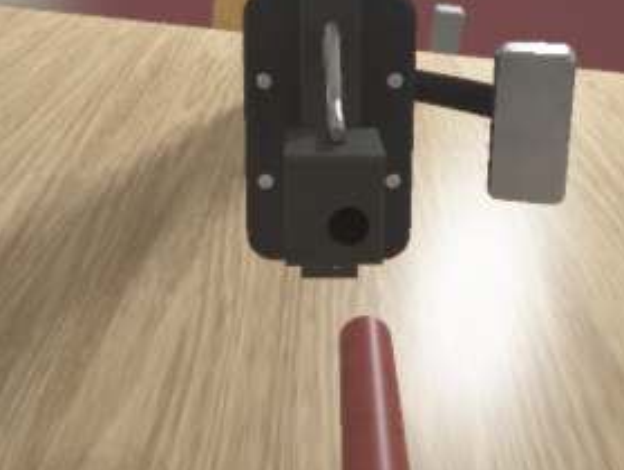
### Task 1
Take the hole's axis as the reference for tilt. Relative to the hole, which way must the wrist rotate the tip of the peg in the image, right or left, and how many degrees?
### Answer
Left, 2 degrees

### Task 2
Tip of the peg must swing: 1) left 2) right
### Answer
1

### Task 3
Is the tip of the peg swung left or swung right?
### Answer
It's swung right.

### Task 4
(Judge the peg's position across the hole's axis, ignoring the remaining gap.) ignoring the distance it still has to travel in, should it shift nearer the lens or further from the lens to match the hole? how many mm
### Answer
further from the lens, 4 mm

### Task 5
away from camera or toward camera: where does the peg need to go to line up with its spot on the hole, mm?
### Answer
away from camera, 4 mm

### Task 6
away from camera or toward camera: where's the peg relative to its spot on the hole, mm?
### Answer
toward camera, 4 mm
